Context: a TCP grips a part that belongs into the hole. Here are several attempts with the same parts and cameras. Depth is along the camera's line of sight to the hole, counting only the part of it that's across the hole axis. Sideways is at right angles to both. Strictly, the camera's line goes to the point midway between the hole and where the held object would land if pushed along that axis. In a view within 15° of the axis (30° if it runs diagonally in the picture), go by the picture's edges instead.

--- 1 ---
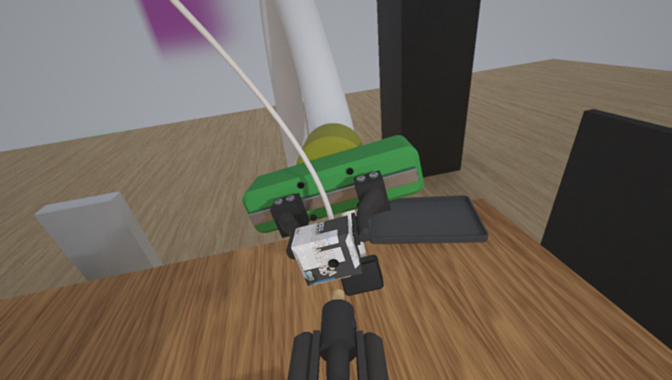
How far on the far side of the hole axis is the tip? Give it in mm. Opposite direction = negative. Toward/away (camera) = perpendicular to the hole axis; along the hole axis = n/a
-1
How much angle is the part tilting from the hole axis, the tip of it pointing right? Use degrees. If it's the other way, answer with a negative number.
0
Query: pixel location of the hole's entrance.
[333, 263]
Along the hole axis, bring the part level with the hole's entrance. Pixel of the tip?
[338, 261]
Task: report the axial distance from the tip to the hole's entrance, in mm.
20 mm

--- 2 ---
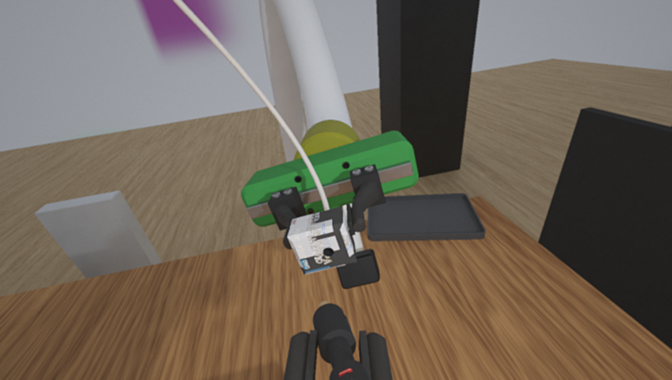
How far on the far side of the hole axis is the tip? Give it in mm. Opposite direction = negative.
7
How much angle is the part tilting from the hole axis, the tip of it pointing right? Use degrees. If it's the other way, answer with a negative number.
-11
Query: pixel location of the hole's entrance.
[328, 252]
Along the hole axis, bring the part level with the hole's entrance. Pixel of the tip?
[327, 263]
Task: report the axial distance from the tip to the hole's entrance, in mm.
26 mm

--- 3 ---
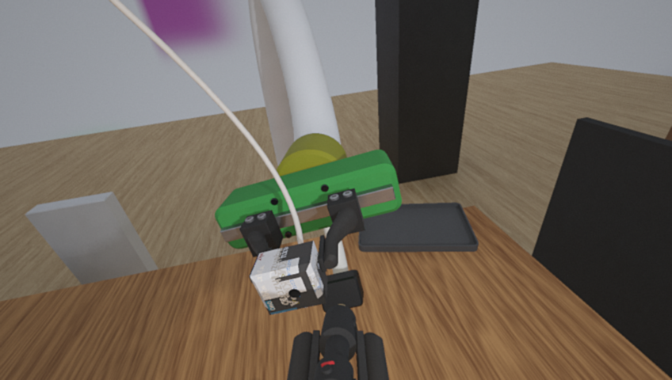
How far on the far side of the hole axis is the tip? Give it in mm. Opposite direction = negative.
-3
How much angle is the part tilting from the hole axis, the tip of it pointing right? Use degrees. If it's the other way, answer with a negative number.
5
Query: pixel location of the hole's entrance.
[294, 293]
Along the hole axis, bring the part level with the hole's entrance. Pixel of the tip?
[341, 291]
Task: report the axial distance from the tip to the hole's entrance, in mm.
10 mm

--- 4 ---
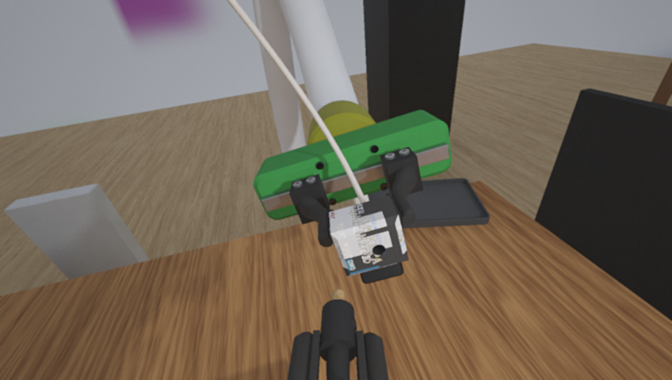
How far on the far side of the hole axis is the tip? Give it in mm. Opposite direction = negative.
10
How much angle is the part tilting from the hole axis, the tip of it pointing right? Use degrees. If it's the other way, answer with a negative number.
3
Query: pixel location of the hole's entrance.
[378, 249]
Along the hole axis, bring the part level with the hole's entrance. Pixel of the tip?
[336, 277]
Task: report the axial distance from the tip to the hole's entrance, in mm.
9 mm

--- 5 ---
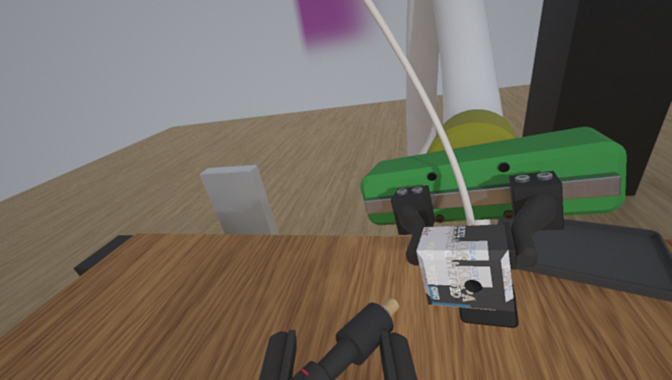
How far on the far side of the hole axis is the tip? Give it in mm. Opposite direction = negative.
15
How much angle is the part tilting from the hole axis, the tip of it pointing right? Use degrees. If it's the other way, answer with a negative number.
19
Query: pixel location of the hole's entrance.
[473, 286]
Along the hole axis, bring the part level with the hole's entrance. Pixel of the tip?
[395, 298]
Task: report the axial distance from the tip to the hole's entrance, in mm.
3 mm

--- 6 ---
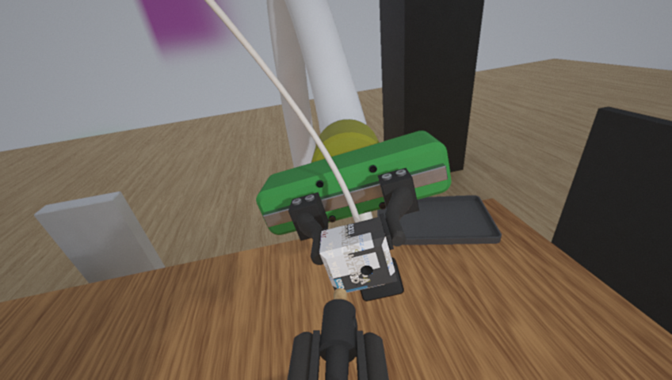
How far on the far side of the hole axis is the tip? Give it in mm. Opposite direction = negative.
3
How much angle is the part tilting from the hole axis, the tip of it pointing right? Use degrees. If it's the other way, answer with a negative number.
2
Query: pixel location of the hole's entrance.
[366, 270]
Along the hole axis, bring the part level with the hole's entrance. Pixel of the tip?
[340, 278]
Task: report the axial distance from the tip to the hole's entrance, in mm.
8 mm

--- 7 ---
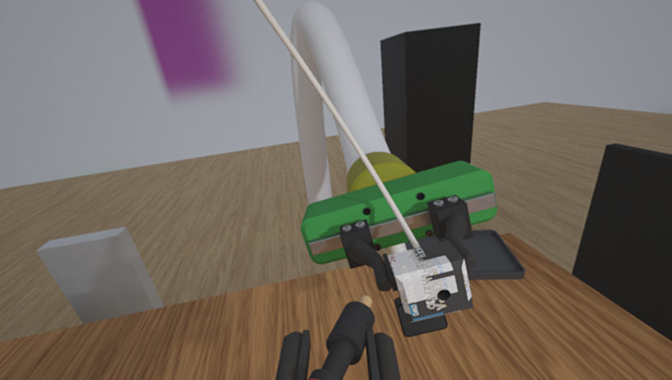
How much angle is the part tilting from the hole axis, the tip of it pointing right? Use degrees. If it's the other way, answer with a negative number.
20
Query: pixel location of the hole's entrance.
[443, 295]
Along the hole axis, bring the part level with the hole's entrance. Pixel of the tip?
[365, 295]
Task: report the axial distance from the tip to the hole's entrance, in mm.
3 mm
